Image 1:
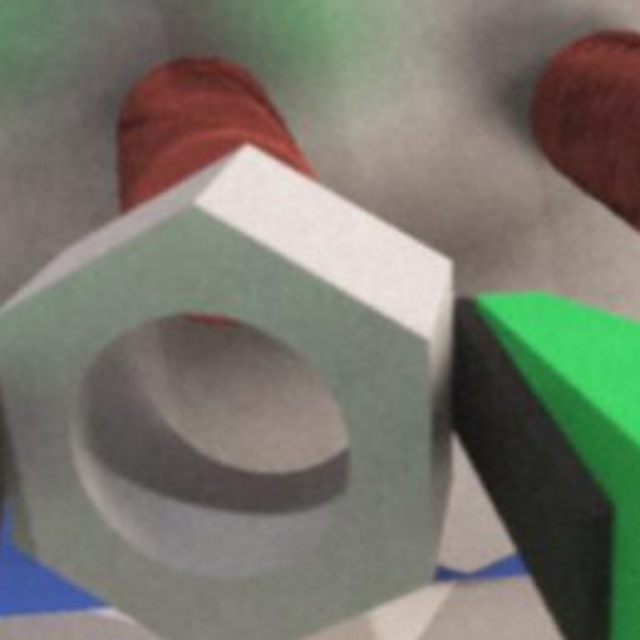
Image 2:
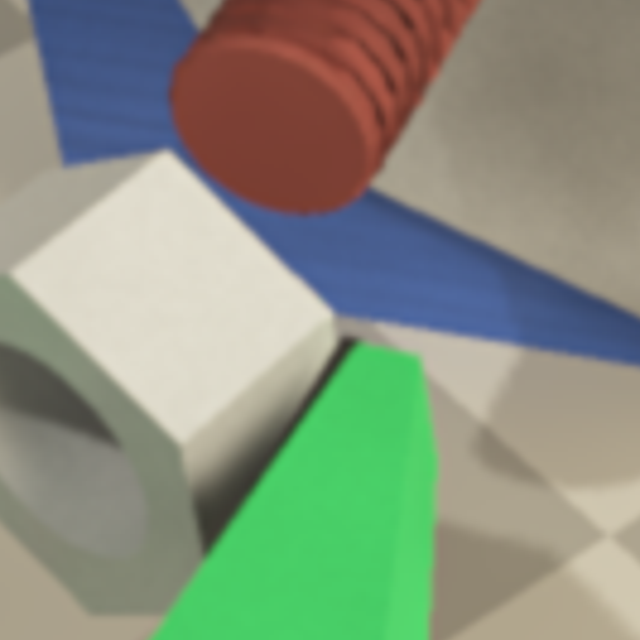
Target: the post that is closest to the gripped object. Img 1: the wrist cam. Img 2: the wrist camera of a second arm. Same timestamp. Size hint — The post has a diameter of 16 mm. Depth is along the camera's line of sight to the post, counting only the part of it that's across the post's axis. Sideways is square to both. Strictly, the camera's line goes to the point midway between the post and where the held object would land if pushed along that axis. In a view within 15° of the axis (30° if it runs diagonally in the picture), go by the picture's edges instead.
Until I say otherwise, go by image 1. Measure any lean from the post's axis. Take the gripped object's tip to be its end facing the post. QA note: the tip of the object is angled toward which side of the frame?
Right
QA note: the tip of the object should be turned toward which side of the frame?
Left
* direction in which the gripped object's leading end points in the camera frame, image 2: [0.58, -0.45, 0.68]
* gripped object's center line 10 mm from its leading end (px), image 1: (221, 422)
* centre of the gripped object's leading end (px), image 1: (258, 358)
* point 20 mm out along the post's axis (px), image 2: (139, 330)
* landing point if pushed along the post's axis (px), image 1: (237, 291)
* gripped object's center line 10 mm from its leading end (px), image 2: (93, 415)
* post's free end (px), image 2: (269, 132)
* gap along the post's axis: 14 mm
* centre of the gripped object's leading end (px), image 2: (203, 322)
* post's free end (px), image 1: (226, 230)
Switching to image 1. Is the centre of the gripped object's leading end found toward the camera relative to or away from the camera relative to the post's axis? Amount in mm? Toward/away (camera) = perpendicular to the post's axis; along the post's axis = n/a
away, 5 mm
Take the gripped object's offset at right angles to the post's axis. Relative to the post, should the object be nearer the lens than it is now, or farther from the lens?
Nearer
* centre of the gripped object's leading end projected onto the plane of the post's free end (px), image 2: (288, 188)
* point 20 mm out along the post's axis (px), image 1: (255, 323)
